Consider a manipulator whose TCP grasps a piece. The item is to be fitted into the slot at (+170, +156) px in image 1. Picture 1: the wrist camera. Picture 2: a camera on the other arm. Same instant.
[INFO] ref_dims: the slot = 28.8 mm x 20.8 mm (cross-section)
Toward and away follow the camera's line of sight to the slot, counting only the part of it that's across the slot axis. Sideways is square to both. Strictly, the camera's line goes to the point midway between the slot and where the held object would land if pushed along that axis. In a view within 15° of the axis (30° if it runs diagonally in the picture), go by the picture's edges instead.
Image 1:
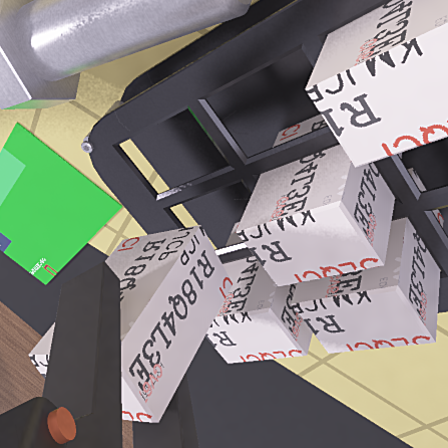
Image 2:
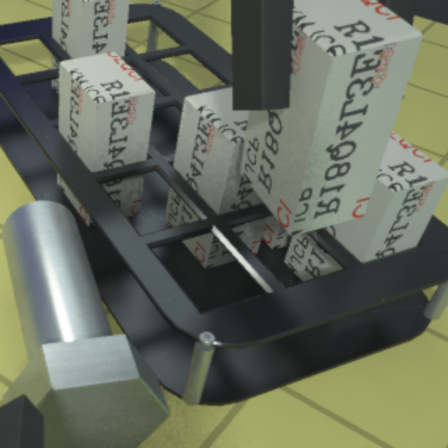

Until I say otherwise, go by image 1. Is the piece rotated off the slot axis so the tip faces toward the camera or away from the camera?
Away
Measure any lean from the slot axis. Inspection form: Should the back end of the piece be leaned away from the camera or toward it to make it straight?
The back end should be leaned 3° away from the camera.
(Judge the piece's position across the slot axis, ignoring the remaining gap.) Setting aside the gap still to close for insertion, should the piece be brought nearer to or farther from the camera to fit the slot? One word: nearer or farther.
nearer
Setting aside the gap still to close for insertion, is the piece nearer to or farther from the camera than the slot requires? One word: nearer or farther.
farther
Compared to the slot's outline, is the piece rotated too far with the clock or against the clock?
with
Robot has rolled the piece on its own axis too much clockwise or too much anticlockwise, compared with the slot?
clockwise
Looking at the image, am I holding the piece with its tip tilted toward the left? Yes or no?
No
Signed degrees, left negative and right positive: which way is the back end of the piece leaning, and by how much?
-5°
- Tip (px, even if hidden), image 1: (176, 259)
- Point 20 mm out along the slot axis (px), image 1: (143, 198)
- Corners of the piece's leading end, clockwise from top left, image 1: (127, 239), (201, 225), (230, 280), (156, 288)
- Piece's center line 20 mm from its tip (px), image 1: (145, 305)
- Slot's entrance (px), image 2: (207, 267)
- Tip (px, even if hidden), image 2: (298, 195)
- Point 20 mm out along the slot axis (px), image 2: (221, 209)
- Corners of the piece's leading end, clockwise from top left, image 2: (243, 175), (305, 159), (358, 217), (291, 235)
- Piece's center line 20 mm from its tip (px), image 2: (313, 129)
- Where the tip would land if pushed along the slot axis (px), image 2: (278, 257)
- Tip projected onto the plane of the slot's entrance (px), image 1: (201, 212)
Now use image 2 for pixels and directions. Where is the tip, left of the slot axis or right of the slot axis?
Right
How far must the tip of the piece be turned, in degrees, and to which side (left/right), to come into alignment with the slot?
5 degrees, left
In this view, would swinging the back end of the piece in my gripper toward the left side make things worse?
Yes
